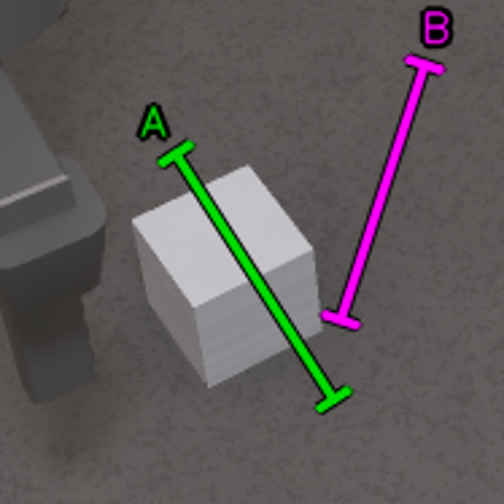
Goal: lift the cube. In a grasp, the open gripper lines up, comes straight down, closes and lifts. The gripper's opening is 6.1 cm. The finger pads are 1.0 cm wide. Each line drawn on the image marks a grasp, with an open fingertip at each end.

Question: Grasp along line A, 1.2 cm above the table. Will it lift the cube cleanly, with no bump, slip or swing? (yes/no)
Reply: yes
